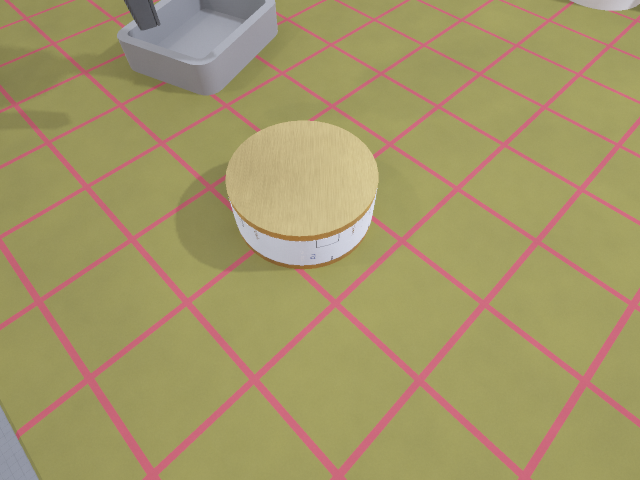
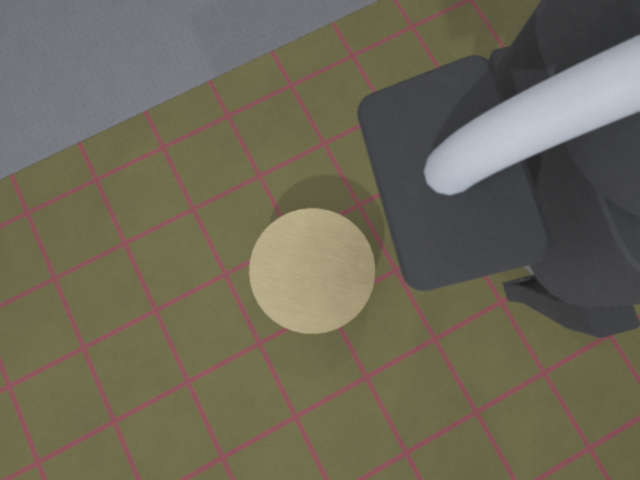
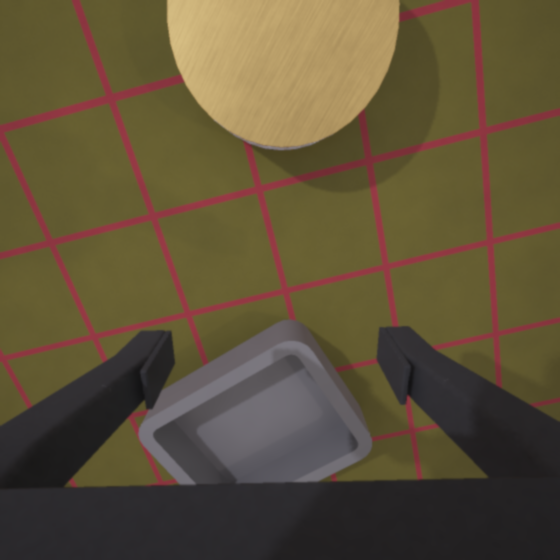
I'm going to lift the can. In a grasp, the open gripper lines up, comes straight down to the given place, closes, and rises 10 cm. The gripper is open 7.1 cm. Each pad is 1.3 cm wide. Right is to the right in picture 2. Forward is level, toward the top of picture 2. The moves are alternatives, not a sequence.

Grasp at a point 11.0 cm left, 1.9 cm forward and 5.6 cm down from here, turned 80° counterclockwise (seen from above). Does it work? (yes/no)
no

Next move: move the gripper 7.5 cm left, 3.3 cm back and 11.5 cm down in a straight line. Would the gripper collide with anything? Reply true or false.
true
